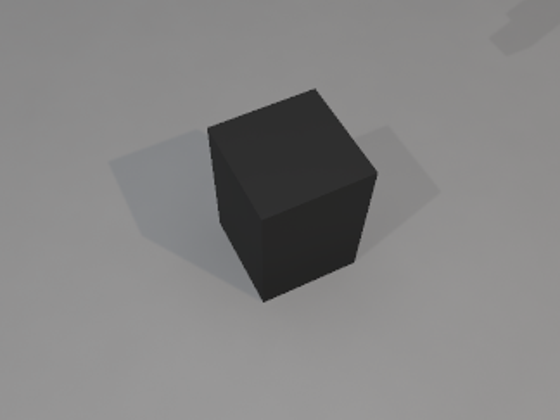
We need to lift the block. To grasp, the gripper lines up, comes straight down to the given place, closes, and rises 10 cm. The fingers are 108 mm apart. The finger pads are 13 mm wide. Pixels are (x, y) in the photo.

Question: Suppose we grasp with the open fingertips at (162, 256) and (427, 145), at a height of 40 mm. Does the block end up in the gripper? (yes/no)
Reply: yes
